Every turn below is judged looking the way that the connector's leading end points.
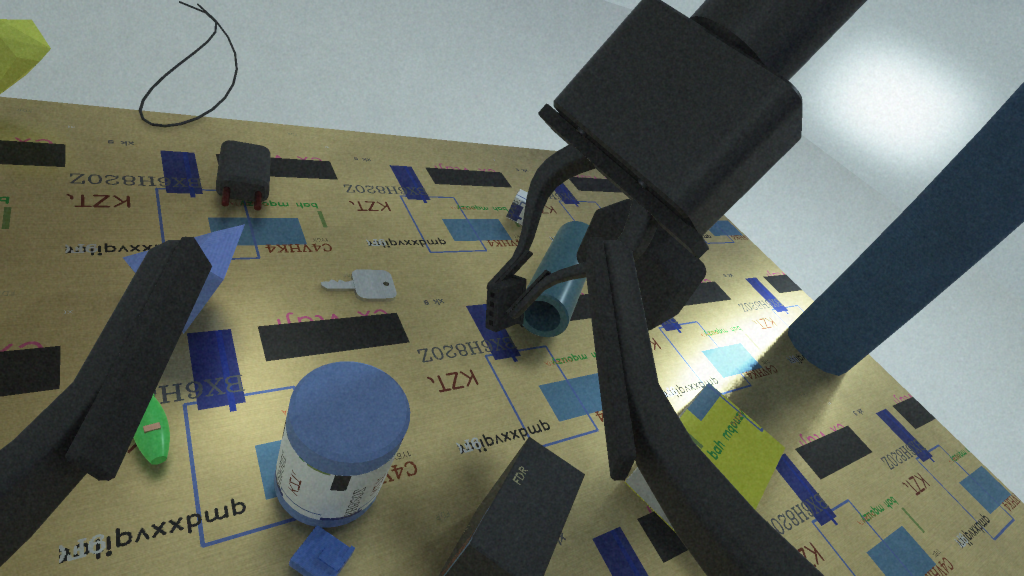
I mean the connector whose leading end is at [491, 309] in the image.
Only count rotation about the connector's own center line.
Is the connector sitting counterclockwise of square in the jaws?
No
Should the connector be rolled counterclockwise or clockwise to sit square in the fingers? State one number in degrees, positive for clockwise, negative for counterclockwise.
-27
